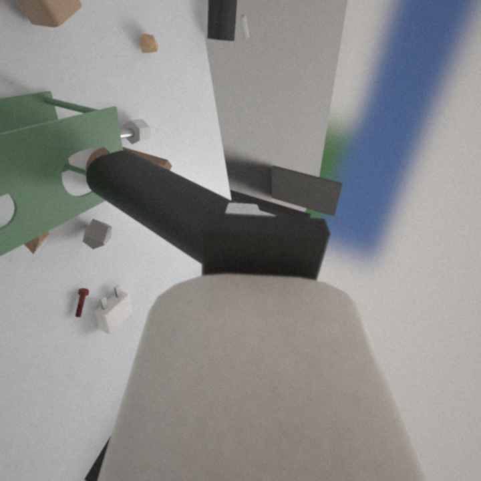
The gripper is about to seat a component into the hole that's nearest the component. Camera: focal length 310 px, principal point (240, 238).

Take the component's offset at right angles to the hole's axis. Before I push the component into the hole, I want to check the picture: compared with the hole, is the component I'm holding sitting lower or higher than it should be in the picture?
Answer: higher
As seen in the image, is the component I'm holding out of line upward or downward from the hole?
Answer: upward
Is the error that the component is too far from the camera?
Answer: Yes
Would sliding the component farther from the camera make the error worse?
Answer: Yes
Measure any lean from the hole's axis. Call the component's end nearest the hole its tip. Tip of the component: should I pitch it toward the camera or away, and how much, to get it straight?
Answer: Toward, 12°
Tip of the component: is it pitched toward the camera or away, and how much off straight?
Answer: Away, 12°
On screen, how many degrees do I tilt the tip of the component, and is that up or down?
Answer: 8°, down
